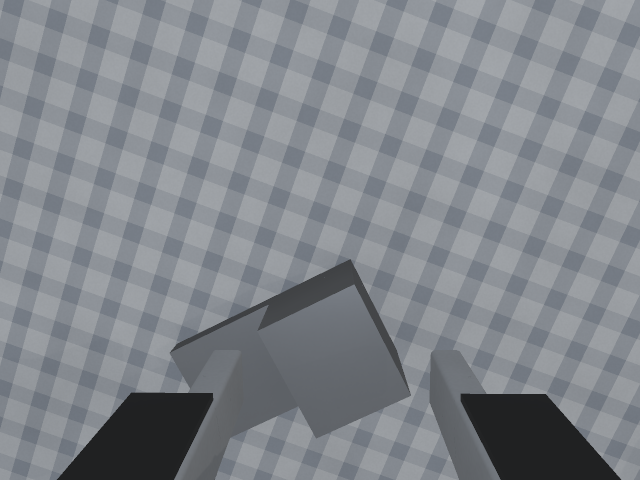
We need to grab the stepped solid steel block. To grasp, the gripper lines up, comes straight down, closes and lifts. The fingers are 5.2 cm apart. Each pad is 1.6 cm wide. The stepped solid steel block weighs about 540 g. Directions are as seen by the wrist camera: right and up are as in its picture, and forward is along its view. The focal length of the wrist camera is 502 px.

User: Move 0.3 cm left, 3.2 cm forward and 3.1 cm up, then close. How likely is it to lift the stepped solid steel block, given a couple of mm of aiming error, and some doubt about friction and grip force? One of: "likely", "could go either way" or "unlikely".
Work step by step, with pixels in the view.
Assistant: Open fingertips: (249, 261) and (400, 260)
Their height above the table: 1.9 cm
Way in: clear.
The fingers overlap it by 1.9 cm from their tips.
They meet a corner or a slope.
That's too steep for friction to hold.
Answer: unlikely

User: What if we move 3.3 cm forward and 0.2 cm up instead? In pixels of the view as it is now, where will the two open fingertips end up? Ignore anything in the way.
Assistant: (258, 342) and (407, 342)

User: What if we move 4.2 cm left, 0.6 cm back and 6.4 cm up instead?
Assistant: (83, 144) and (275, 142)

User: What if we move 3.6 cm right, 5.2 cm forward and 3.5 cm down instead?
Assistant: (358, 428) and (494, 429)

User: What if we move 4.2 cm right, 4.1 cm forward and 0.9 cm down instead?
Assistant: (376, 369) and (521, 370)

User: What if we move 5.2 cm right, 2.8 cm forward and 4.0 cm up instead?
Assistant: (409, 233) and (566, 232)
